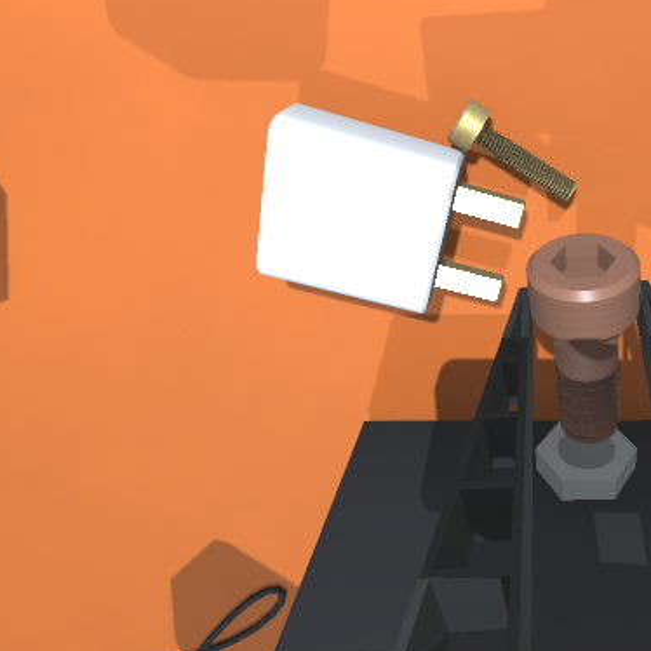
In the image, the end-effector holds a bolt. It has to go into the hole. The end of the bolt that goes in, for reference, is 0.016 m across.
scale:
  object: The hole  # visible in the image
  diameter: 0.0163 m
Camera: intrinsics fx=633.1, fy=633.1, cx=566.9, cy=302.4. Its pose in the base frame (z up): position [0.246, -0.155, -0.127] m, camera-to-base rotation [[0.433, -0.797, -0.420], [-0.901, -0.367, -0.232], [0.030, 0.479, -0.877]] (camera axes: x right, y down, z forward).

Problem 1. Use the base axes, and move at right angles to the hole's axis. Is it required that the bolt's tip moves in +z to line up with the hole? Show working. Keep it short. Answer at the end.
Move right ≈ -0.5 mm, along [0.41, -0.91, 0.09]
Move away from the camera ≈ 3.4 mm, along [0.04, -0.08, -1.00]
z: -0.5 × 0.09 + 3.4 × -1.0 = -3.4 mm
Final answer: No

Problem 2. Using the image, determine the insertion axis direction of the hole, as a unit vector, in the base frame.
[-0.91, -0.41, 0.00]

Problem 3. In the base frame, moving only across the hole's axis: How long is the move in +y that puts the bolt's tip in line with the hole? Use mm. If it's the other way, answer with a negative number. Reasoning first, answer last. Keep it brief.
Move right ≈ -0.5 mm, along [0.41, -0.91, 0.09]
Move away from the camera ≈ 3.4 mm, along [0.04, -0.08, -1.00]
y: -0.5 × -0.91 + 3.4 × -0.08 = 0.2 mm
Final answer: +0.2

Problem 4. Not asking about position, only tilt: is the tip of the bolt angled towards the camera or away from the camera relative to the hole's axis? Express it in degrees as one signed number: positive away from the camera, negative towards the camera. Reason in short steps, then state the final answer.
Tip at [589, 421]
50 mm back along its center line: [583, 268]
If it were straight, that would be at [597, 249]
The difference has a component of 16.7 px towards the camera
At about 1.87 px/mm, that's 16.7 / 1.87 = 8.9 mm
Its tail end leans asin(8.9 / 50) = 10° that way, so its tip points away from the camera
Final answer: +10

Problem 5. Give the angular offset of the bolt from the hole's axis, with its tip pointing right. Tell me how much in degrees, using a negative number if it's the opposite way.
+3

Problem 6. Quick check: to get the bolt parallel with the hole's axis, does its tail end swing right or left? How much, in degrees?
3 deg right

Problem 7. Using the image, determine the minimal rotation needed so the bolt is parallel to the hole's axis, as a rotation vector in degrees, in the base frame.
[-4, 9, -4]

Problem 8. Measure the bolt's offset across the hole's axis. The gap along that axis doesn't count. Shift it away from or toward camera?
Away

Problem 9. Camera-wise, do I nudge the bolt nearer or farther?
farther

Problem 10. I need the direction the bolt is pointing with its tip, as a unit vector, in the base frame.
[-0.86, -0.48, -0.17]

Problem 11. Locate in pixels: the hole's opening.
[586, 448]

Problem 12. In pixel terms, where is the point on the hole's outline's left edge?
[557, 446]

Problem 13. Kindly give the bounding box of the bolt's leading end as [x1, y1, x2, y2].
[562, 401, 616, 443]

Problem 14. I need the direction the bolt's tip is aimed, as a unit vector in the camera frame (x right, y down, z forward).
[0.05, 0.78, 0.62]

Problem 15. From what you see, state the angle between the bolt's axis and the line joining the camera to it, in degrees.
41

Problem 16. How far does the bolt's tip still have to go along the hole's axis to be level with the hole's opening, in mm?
12.3 mm

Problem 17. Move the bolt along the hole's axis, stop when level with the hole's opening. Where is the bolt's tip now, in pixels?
[587, 457]

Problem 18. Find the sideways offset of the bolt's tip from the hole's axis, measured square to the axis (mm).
3.5
